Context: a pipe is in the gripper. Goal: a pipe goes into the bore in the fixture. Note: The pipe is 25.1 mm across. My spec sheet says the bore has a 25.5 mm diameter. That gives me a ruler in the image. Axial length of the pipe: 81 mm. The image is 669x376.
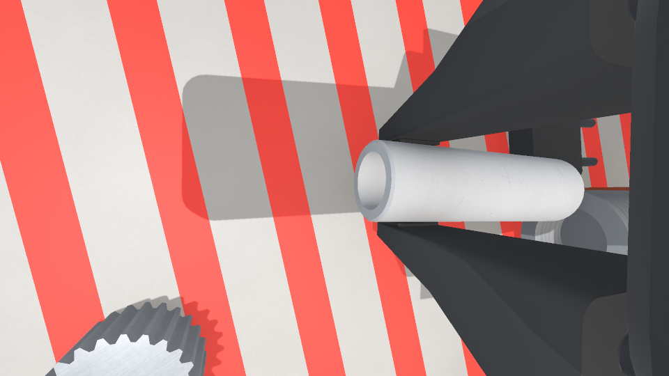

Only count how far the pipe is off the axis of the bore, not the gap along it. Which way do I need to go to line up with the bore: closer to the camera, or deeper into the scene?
Closer to the camera.

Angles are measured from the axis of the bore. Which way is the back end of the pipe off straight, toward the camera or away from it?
Toward the camera, by 2°.

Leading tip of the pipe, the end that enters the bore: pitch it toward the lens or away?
Toward the lens

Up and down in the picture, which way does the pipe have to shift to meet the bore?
Down

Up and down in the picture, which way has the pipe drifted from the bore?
Up
